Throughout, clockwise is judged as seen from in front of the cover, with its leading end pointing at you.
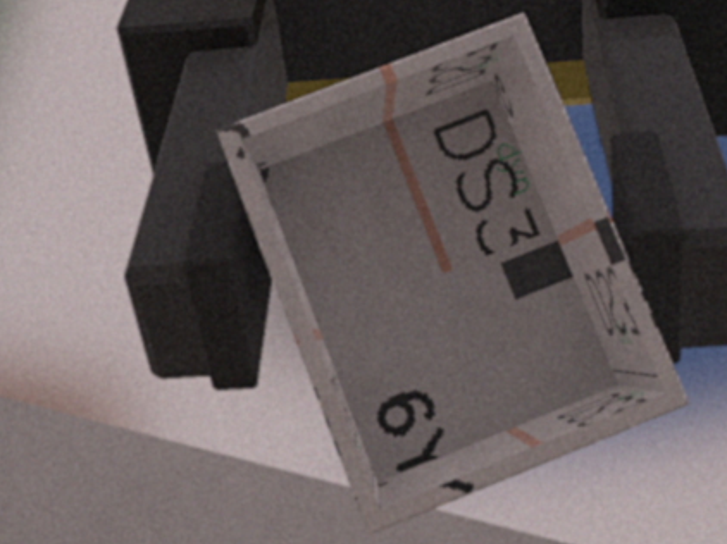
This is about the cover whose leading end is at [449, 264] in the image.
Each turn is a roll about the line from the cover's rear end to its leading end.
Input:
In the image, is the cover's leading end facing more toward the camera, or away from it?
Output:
toward
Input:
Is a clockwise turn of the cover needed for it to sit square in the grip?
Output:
yes
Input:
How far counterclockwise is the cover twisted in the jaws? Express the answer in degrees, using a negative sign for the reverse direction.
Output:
18
